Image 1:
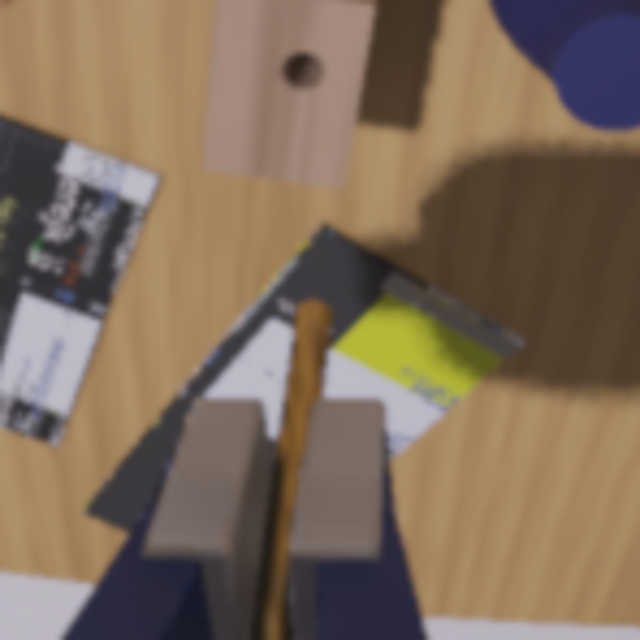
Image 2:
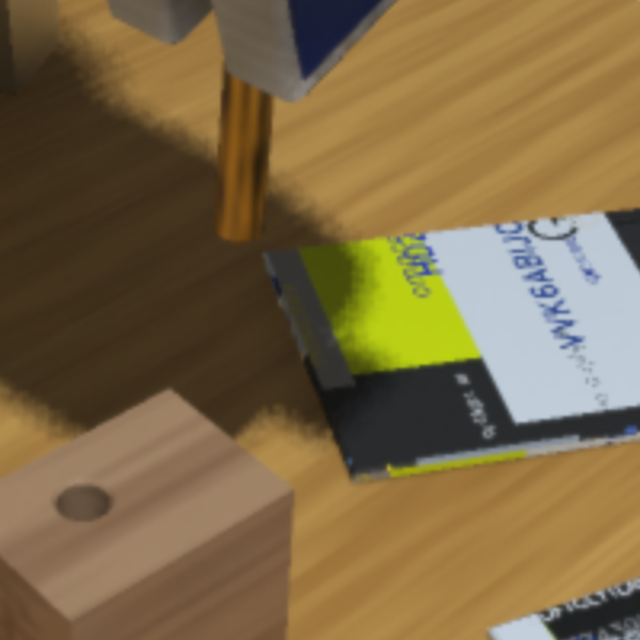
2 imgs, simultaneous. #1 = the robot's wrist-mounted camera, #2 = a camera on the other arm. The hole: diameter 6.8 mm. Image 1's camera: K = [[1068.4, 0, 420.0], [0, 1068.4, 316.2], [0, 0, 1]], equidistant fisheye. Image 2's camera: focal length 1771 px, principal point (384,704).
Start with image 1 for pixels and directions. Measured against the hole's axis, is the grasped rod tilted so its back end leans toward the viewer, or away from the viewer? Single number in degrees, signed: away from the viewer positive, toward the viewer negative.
+3

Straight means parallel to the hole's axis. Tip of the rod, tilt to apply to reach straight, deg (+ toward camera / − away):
-3°

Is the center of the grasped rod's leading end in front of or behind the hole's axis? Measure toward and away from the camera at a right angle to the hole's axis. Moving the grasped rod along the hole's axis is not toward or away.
behind

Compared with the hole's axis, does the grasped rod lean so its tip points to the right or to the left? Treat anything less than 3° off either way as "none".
none

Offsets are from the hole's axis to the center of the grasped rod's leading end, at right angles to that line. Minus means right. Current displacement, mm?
-7 mm
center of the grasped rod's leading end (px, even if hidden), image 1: (314,312)
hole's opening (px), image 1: (303,72)
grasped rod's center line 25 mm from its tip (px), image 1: (299,430)
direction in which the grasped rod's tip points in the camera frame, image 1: [0.02, -0.70, 0.72]
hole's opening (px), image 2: (83,499)
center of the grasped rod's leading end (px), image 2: (238,231)
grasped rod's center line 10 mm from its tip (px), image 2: (243,161)
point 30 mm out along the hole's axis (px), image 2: (69,306)
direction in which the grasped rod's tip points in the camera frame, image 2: [-0.12, 0.65, 0.75]
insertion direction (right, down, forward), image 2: [-0.08, 0.63, 0.77]
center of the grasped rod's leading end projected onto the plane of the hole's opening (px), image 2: (236,368)
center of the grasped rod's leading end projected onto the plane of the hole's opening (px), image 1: (324,231)

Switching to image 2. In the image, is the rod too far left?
No

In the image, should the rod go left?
Yes

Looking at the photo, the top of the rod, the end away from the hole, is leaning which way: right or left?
right

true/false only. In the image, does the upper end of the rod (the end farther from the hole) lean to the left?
false

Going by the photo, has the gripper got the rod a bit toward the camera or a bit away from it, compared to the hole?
A bit away from the camera, 25 mm.
